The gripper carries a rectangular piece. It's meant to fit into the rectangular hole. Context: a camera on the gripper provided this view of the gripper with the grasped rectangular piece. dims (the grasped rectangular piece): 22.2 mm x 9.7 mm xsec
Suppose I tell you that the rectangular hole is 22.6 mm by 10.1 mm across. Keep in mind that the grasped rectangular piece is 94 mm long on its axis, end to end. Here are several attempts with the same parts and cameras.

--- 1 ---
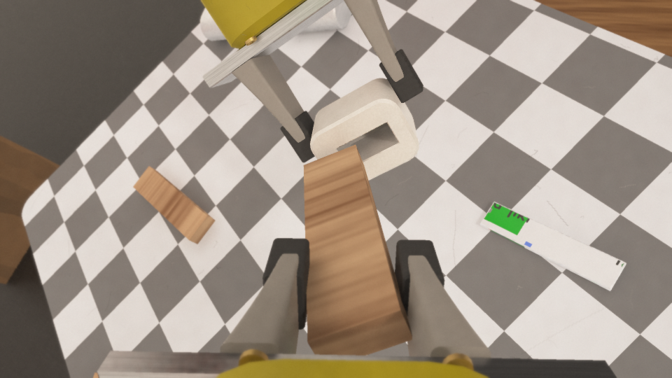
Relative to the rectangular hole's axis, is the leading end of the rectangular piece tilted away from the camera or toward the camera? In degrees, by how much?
Away, 4.0°
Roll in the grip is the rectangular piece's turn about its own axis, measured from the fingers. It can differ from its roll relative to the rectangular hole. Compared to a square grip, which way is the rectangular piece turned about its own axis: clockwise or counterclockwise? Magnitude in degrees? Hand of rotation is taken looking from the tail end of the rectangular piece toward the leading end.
Counterclockwise, 21.6°
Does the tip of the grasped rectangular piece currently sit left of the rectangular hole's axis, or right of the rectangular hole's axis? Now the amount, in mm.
Left, 13.0 mm
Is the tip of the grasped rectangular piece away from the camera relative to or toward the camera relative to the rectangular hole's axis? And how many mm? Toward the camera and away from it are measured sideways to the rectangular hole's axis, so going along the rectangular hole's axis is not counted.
Away, 7.6 mm
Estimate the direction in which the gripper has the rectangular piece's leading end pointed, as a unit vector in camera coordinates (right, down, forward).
[-0.07, -0.47, 0.88]

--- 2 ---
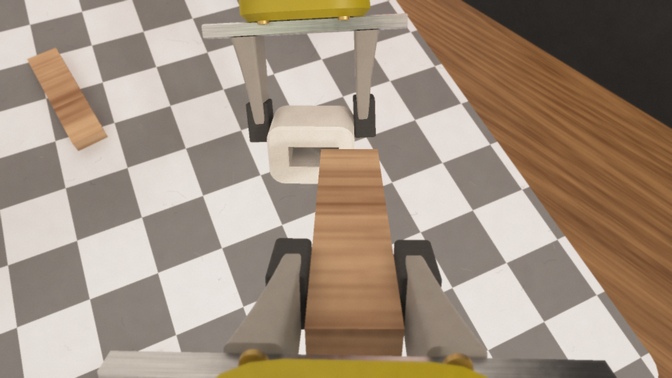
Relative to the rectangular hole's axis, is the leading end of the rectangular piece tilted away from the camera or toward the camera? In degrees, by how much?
Away, 2.8°
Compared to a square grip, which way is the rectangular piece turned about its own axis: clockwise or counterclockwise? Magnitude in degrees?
0.0°
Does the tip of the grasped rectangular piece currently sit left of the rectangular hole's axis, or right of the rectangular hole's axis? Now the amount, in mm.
Right, 15.0 mm
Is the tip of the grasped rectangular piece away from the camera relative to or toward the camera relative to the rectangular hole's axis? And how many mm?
Toward, 12.4 mm
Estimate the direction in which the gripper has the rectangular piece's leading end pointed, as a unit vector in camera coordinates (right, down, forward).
[0.01, -0.50, 0.87]

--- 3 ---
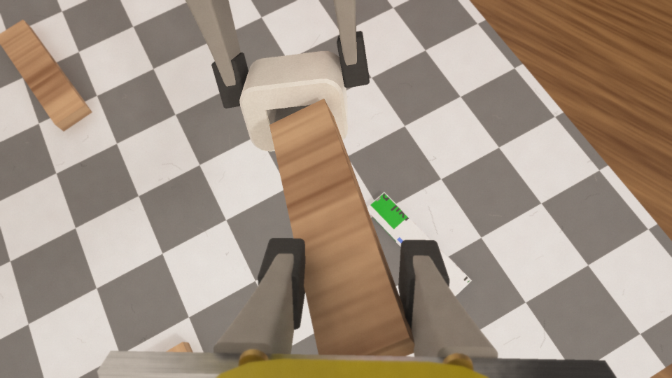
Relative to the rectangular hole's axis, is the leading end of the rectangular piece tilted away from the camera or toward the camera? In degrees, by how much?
Toward, 4.2°
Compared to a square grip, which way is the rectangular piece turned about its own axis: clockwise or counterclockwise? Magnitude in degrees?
Counterclockwise, 21.5°
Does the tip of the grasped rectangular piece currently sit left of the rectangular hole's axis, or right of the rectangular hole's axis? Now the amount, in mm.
Right, 1.6 mm
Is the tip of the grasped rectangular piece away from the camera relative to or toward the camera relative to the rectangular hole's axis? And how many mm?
Toward, 2.4 mm
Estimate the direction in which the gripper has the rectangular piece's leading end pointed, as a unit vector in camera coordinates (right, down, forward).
[-0.23, -0.71, 0.67]

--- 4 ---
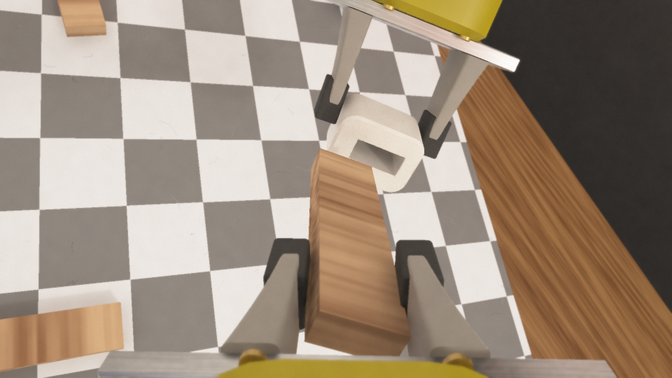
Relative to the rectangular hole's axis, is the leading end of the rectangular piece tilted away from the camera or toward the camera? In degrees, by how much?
Away, 6.8°
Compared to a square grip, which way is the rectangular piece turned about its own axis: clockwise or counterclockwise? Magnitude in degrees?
Clockwise, 21.8°
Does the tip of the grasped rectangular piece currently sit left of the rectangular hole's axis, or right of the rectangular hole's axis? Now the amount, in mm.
Left, 14.9 mm
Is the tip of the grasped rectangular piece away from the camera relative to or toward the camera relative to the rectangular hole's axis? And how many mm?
Toward, 5.5 mm
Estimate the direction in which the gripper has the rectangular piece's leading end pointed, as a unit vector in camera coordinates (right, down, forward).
[-0.03, -0.46, 0.89]

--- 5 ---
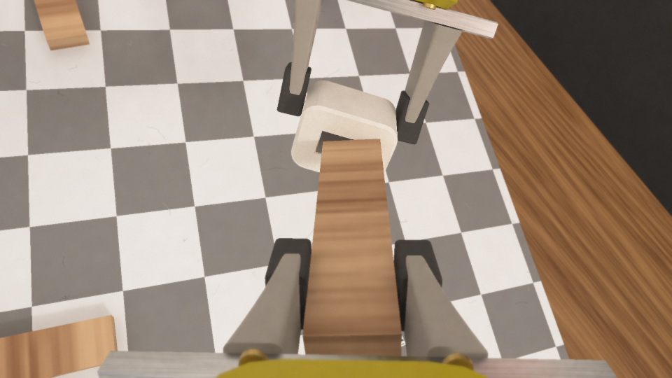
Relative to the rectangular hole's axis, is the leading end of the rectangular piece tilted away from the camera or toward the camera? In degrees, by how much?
Away, 2.8°
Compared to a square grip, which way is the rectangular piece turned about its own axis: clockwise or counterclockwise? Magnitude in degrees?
Counterclockwise, 3.5°
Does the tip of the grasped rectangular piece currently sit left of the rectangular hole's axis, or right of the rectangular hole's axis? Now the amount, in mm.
Right, 2.3 mm
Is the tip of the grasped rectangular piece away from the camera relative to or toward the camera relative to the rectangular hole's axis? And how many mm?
Toward, 0.3 mm
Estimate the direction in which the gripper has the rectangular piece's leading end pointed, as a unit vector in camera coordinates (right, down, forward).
[0.03, -0.55, 0.83]

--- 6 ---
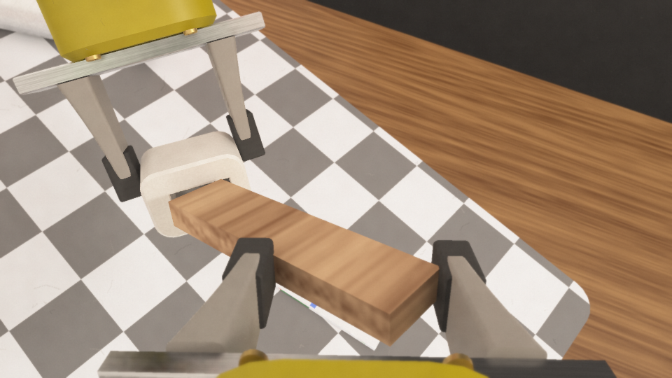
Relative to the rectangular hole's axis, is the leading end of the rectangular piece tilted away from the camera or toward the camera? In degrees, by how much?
Away, 4.9°
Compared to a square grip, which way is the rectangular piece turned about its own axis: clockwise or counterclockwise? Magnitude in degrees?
Counterclockwise, 5.3°
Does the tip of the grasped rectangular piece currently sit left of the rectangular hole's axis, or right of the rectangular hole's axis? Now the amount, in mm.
Left, 2.2 mm
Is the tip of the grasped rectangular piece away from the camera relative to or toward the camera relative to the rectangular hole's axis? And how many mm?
Toward, 3.6 mm
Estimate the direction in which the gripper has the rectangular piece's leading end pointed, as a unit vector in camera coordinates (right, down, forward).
[-0.75, -0.25, 0.62]

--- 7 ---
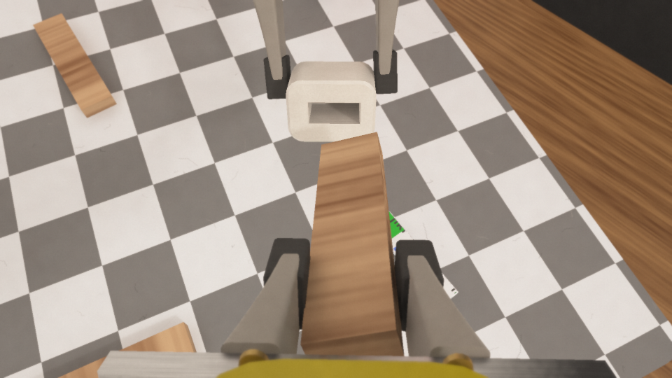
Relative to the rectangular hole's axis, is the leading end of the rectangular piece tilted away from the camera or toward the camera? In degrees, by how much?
0.0°
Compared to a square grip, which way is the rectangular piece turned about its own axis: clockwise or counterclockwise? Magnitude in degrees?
Counterclockwise, 15.1°
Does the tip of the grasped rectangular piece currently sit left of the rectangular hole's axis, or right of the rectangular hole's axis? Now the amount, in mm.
Right, 7.9 mm
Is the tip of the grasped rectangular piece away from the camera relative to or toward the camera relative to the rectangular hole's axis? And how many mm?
Away, 1.7 mm
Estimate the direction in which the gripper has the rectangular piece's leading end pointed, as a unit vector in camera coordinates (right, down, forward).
[0.03, -0.57, 0.82]

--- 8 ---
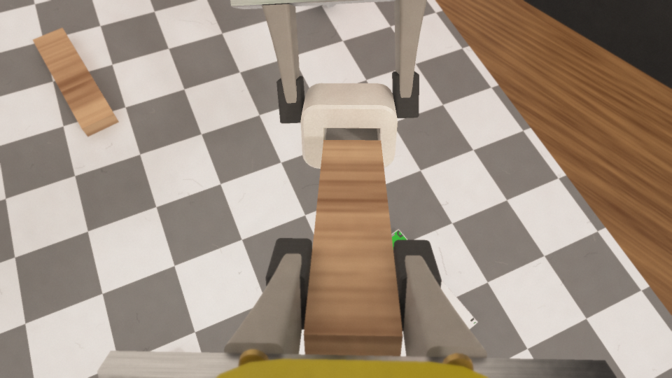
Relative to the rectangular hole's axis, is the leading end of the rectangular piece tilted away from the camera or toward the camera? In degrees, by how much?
0.0°
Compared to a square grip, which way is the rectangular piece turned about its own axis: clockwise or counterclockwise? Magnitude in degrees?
0.0°
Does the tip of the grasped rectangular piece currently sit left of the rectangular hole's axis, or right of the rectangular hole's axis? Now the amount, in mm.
0.0 mm
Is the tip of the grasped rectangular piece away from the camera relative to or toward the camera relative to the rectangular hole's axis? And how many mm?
0.0 mm
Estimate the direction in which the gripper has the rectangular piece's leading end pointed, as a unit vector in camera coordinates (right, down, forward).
[0.03, -0.55, 0.83]
